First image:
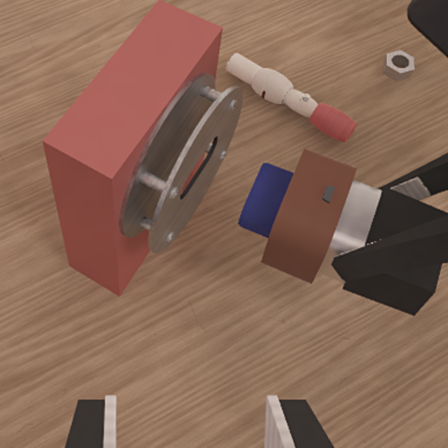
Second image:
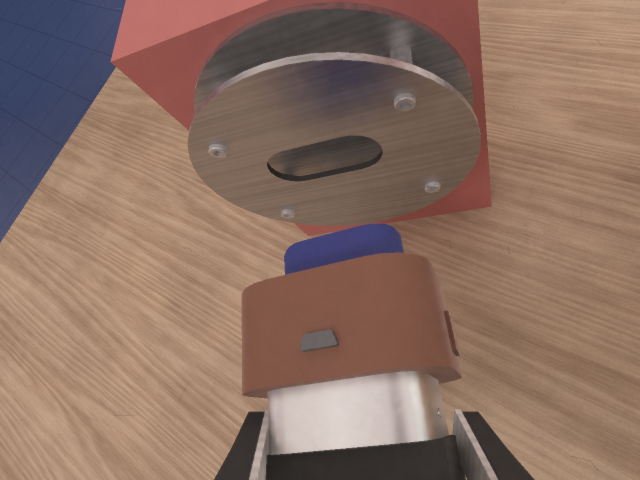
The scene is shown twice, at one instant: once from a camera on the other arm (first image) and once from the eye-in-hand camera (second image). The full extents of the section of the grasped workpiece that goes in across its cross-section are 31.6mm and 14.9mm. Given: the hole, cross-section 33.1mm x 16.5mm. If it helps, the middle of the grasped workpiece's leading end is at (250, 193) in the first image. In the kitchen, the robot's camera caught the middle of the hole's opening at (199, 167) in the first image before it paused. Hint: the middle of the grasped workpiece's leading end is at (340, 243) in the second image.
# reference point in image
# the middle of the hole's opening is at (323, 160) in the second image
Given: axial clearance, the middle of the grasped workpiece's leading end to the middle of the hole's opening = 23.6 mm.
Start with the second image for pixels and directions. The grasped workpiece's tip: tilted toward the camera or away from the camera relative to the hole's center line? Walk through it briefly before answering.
If it were straight, the grasped workpiece would be seen about 68° from end-on
It's seen about 65° from end-on
Its rear end leans 68 - 65 = 3° toward the camera, so its tip points away from the camera
Answer: Away
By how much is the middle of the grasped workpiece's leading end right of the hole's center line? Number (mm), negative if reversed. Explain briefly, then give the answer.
Tip at (340, 243), hole at (323, 160)
Gap along the axis ≈ 23.6 mm
Pushed straight in, it lands at (339, 166)
Its miss has a component of 15.9 px right
Scale that way ≈ 3.56 px/mm
Offset = 15.9 / 3.56 = 4.5 mm
Answer: 4.5
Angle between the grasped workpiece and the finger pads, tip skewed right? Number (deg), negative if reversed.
-5
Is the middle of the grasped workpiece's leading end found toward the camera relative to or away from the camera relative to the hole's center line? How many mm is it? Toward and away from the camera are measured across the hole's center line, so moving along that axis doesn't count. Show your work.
The second image: tip at (340, 243), hole at (323, 160)
The first image: tip at (250, 193), hole at (199, 167)
Let g be the gap along the axis, d the offset away from the second image's camera, and s the offset to the right in the second image
s ≈ 4.5 mm
In the second image it looks 21.4 mm out along the axis: 0.84 g + 0.55 d - 0.01 s = 21.4
In the first image it looks -0.4 mm across the axis (down is positive): 0.76 d - 0.64 s = -0.4
Solving: g = 23.4 mm, d = 3.3 mm
Answer: Away, 3.3 mm
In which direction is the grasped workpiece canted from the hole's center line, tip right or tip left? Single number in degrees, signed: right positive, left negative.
-5
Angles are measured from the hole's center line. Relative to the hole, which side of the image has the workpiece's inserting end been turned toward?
Left
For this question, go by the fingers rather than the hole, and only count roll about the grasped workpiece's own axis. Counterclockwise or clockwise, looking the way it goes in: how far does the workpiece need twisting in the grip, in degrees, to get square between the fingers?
clockwise, 22 degrees
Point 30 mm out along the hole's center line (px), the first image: (263, 200)
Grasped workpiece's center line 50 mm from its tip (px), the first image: (368, 239)
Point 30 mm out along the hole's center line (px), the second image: (323, 262)
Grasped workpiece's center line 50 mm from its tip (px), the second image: (365, 456)
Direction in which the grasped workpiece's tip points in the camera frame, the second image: [-0.09, -0.90, 0.42]
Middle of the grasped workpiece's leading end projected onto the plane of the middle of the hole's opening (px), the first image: (202, 167)
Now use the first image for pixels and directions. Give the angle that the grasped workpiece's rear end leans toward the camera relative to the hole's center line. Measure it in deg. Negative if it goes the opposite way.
-2
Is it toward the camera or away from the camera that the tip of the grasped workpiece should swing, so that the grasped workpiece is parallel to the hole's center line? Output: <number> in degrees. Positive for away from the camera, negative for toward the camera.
2
